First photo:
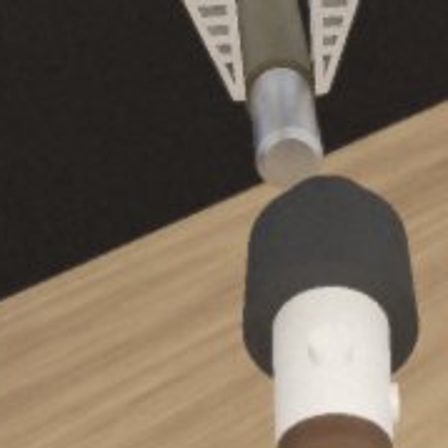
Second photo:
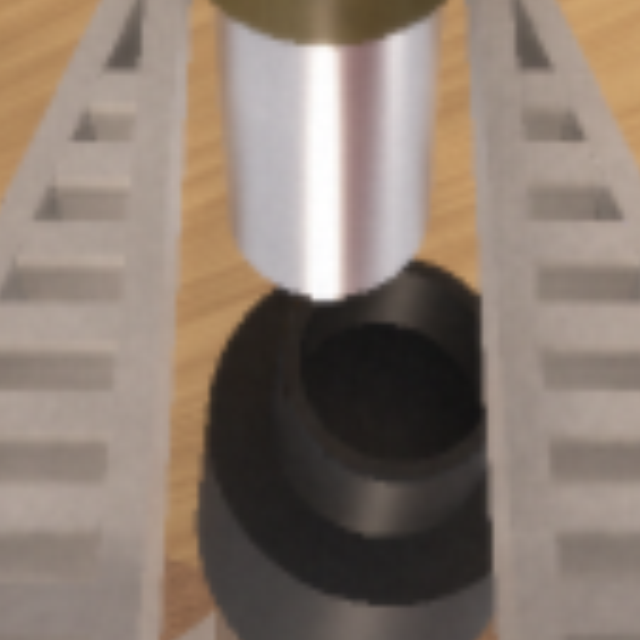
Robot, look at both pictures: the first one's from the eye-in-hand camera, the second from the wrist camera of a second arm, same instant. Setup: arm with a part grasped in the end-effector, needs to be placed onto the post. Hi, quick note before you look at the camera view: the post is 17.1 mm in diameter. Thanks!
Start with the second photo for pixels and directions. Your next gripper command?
Swing the part's tail end 5° right, pivoting on its leading end. Shift the part 6.4 mm left. Then push it straight on.
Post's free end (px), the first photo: [290, 163]
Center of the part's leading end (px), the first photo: [326, 216]
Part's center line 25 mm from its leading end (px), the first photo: [329, 286]
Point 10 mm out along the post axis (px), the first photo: [293, 183]
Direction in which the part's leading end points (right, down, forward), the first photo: [-0.02, -0.73, 0.68]
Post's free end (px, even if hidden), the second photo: [328, 214]
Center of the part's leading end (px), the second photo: [396, 363]
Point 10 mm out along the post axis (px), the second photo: [328, 274]
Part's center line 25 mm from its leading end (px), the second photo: [369, 469]
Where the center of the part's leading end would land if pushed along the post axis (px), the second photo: [404, 218]
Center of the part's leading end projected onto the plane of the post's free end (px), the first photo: [315, 159]
